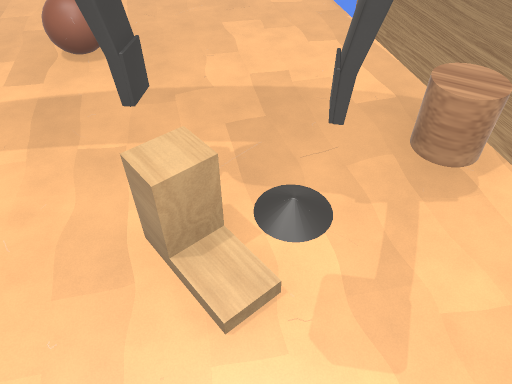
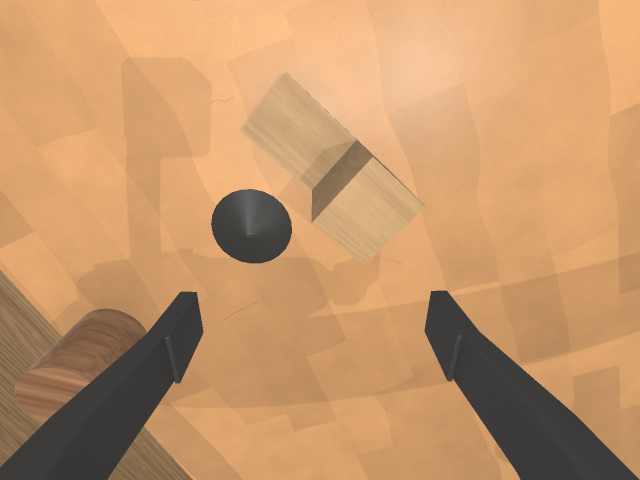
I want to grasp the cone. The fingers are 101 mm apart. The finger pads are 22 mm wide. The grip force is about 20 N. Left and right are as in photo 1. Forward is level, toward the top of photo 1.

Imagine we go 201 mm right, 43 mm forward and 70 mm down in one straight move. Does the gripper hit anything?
Yes
